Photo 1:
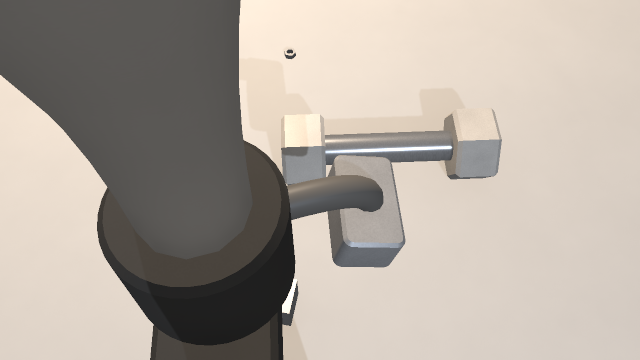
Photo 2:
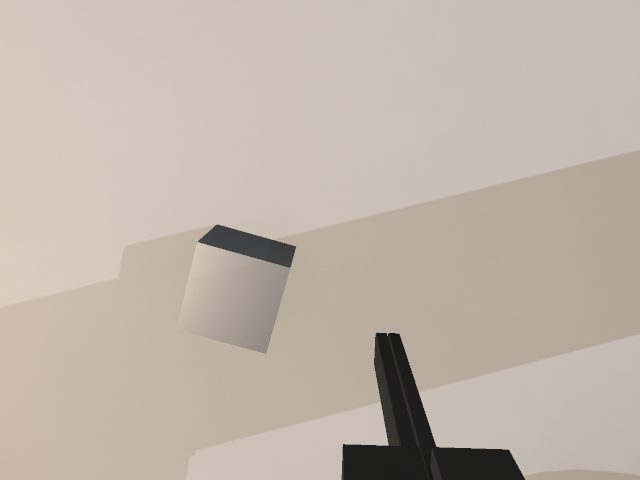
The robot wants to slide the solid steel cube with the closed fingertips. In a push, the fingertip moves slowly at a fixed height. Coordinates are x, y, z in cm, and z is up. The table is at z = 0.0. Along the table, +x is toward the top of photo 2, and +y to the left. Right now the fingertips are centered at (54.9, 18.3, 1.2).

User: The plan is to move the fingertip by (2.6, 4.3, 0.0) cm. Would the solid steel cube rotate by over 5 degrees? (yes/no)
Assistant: yes

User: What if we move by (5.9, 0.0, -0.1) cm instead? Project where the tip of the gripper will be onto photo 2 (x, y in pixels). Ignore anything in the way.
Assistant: (391, 146)

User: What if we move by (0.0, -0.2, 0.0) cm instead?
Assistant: (394, 348)

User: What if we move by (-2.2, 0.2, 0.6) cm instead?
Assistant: (379, 424)

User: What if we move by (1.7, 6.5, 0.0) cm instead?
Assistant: (163, 291)
